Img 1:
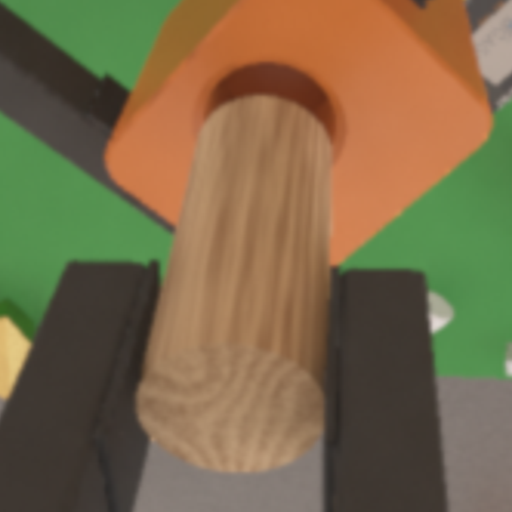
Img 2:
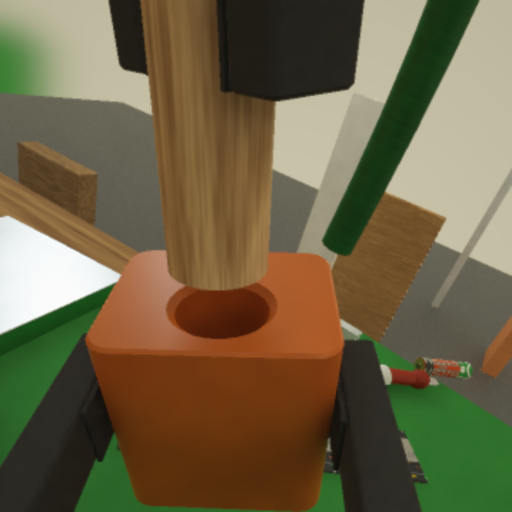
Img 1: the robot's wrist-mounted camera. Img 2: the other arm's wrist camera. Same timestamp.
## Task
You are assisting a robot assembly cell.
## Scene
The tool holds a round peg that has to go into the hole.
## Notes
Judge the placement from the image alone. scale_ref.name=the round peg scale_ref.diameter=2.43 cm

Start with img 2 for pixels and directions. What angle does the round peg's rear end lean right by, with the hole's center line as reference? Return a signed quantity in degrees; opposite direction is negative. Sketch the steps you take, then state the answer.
Tip at (218, 266)
50 mm back along its center line: (211, 5)
If it were straight, that would be at (201, 5)
The difference has a component of 9.7 px right
At about 5.77 px/mm, that's 9.7 / 5.77 = 1.7 mm
Its rear end leans asin(1.7 / 50) = 2° that way, so its tip points left
Answer: 2

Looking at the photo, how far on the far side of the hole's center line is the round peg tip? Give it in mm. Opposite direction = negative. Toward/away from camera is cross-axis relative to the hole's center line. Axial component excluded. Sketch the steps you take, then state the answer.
Img 2: tip at (218, 266), hole at (222, 304)
Img 1: tip at (264, 156), hole at (269, 128)
Let g be the gap along the axis, d the offset away from img 2's camera, and s the offset to the right in img 2
s ≈ -0.4 mm
In img 2 it looks 9.5 mm out along the axis: 0.84 g + 0.55 d = 9.5
In img 1 it looks 0.0 mm across the axis (right is positive): 0.91 d - 0.42 s = 0.0
Solving: g = 11.4 mm, d = -0.2 mm
Answer: -0.2

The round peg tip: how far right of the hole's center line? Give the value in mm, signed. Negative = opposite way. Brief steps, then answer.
Tip at (218, 266), hole at (222, 304)
Gap along the axis ≈ 11.5 mm
Pushed straight in, it lands at (220, 305)
Its miss has a component of 1.4 px left
Scale that way ≈ 3.83 px/mm
Offset = 1.4 / 3.83 = 0.4 mm
Answer: -0.4

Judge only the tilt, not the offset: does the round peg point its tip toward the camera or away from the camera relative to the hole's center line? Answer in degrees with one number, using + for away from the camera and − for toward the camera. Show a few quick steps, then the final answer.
If it were straight, the round peg would be seen about 62° from end-on
It's seen about 64° from end-on
Its rear end leans 64 - 62 = 2° away from the camera, so its tip points toward the camera
Answer: -2
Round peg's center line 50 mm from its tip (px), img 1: (239, 354)
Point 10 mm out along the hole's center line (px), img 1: (264, 155)
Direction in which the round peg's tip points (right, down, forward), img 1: [0.02, -0.63, 0.77]
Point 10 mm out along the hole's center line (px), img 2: (220, 271)
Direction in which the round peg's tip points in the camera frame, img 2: [-0.03, 0.80, 0.60]
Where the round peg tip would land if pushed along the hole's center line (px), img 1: (269, 126)

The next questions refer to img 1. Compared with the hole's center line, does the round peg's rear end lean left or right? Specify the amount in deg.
Right, 1 degree
